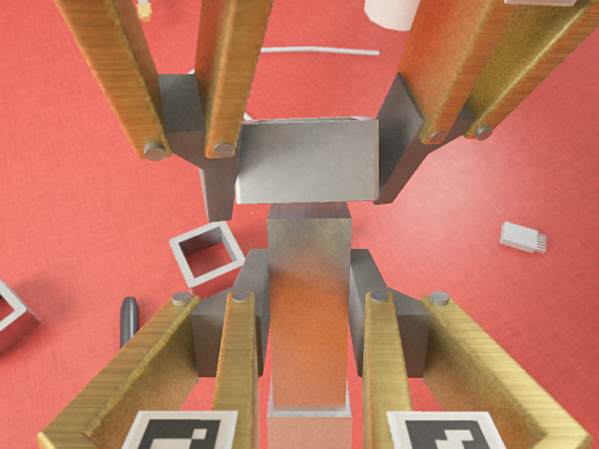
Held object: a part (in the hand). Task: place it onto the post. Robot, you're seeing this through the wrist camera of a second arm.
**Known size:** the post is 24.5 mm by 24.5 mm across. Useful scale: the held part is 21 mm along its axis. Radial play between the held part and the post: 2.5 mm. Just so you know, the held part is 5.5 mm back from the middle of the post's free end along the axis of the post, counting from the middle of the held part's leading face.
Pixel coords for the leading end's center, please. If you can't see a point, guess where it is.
(306, 189)
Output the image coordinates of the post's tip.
(309, 206)
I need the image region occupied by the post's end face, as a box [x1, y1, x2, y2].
[267, 195, 351, 218]
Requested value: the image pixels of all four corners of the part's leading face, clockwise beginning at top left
(251, 181), (362, 178), (379, 201), (234, 204)
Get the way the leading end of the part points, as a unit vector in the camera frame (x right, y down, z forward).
[0.03, 0.97, 0.26]
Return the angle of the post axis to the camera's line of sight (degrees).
73.3°
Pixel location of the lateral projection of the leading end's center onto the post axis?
(309, 189)
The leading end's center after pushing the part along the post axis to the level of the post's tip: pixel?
(306, 206)
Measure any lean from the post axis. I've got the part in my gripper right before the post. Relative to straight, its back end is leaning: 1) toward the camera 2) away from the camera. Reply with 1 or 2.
2
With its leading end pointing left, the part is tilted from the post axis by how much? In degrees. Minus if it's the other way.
-1.4
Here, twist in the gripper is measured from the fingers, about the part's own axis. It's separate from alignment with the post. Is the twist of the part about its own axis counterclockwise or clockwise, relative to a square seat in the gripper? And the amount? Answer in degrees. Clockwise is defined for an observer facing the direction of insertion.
clockwise, 18.9°
